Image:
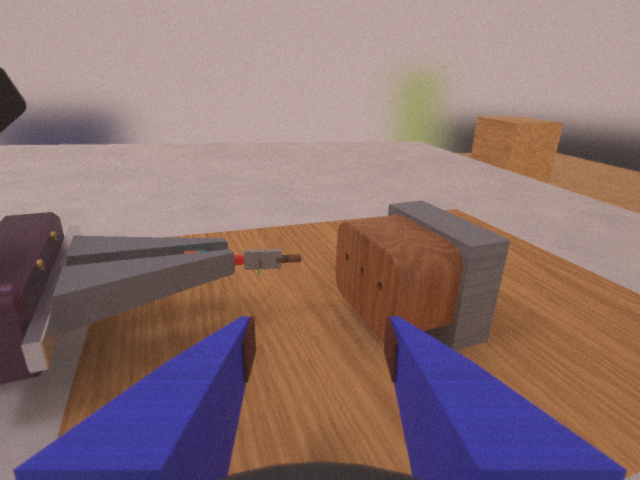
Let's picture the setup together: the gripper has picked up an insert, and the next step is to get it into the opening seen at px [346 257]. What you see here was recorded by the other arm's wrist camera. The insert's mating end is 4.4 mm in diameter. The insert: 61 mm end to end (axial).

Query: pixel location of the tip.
(300, 258)

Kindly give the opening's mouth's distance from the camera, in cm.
22.4 cm

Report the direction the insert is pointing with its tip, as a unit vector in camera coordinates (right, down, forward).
[0.98, -0.02, 0.20]

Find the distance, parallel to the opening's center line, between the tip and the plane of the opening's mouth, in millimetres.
24 mm

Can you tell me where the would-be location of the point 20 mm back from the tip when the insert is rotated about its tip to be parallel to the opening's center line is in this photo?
(265, 263)

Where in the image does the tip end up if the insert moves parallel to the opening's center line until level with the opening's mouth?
(340, 252)

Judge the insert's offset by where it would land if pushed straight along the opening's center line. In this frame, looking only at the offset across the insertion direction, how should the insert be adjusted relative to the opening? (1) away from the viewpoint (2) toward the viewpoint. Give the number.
2

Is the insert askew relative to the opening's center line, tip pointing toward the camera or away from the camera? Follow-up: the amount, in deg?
11° toward

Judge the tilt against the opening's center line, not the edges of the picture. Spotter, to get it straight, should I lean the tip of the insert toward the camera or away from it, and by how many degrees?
Away from the camera, 11°

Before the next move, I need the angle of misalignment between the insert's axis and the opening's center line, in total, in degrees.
13
